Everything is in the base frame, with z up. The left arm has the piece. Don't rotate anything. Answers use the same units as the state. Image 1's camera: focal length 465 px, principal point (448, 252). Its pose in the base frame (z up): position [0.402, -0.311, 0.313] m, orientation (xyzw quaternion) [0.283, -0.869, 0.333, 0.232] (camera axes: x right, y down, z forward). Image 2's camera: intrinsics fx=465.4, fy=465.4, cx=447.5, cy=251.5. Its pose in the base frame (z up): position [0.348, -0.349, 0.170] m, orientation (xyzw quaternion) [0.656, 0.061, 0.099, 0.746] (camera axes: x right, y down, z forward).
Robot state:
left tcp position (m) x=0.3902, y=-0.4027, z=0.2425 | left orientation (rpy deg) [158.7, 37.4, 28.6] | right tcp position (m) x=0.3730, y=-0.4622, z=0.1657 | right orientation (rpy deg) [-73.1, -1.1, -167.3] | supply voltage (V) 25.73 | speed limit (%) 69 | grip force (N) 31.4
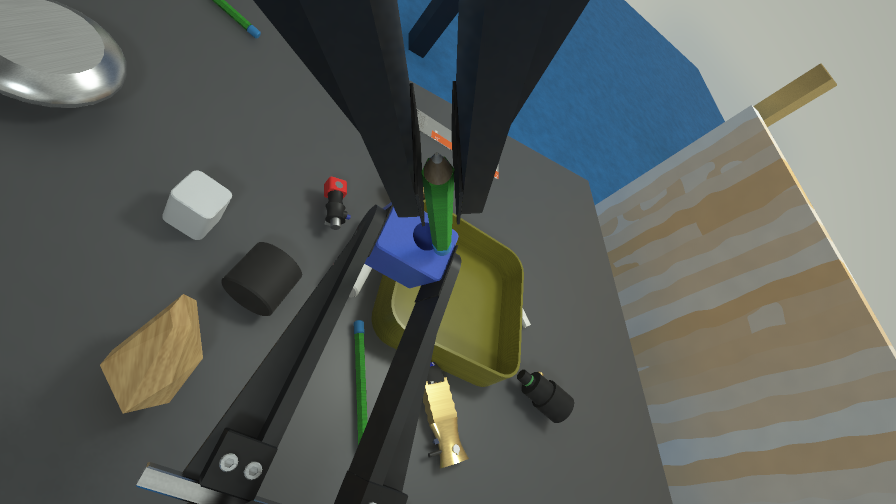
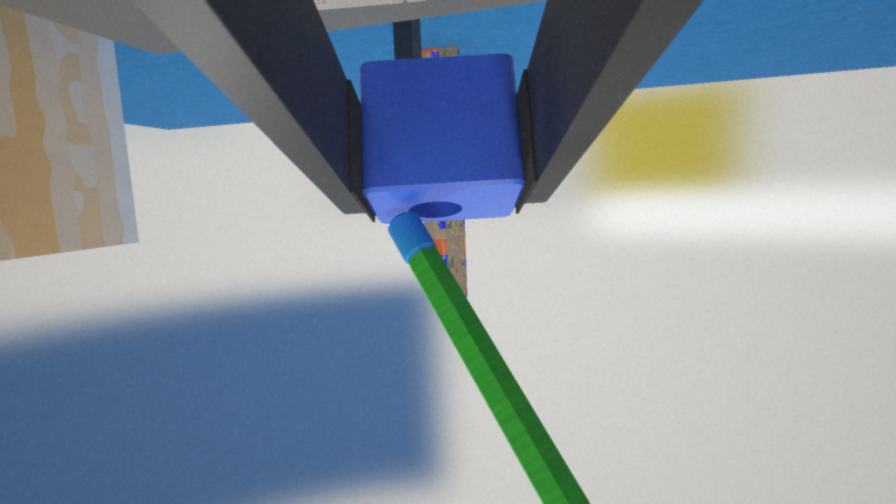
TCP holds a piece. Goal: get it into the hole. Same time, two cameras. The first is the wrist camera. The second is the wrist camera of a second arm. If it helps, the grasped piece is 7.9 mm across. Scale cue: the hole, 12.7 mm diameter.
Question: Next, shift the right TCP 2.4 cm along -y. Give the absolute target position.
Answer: x=0.3730, y=-0.4862, z=0.1657
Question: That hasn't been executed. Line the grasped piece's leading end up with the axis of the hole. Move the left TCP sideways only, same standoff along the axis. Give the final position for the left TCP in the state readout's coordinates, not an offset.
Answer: x=0.3982, y=-0.4025, z=0.2429
